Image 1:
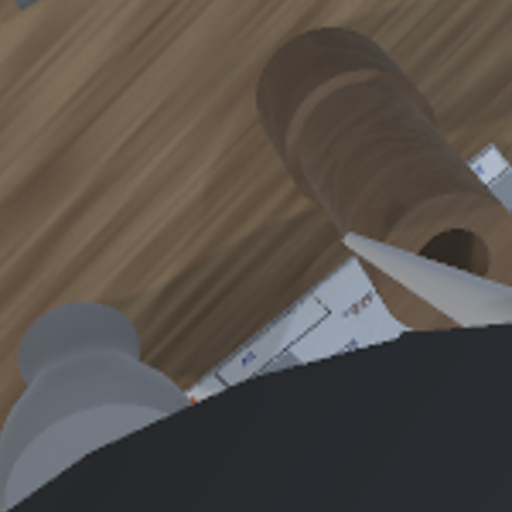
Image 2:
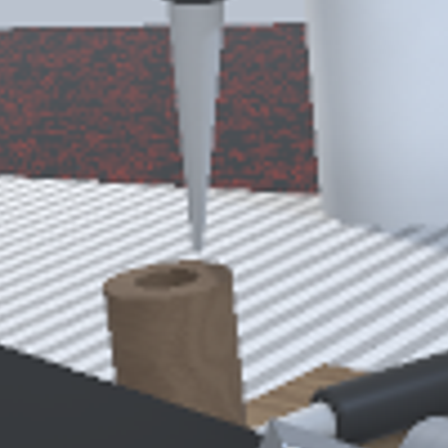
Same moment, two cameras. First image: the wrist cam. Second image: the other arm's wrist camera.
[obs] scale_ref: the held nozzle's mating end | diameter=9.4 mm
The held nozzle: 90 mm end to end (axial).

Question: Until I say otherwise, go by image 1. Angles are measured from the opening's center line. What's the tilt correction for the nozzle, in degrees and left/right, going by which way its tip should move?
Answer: 18° right
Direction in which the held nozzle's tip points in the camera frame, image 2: [0.04, 0.78, 0.63]
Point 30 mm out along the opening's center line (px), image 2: (146, 99)
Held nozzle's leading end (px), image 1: (349, 239)
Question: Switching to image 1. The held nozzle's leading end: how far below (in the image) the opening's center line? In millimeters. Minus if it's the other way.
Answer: -6.8
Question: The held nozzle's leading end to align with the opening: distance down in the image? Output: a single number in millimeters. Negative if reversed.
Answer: 6.8
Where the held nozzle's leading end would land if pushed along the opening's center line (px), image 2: (197, 252)
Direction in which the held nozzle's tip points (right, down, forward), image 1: [-0.65, -0.23, 0.72]
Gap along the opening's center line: 0.4 mm
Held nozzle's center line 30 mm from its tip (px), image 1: (481, 306)
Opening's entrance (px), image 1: (452, 265)
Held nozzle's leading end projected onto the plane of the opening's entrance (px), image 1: (348, 238)
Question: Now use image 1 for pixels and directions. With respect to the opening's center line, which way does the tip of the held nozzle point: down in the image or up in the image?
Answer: Down
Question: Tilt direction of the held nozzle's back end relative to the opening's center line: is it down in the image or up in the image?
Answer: Up
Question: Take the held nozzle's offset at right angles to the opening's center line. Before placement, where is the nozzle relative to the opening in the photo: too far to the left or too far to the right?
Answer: It's too far to the left.
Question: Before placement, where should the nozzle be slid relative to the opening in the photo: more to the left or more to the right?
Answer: It should be slid more to the right.
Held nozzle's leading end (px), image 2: (197, 249)
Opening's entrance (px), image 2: (167, 279)
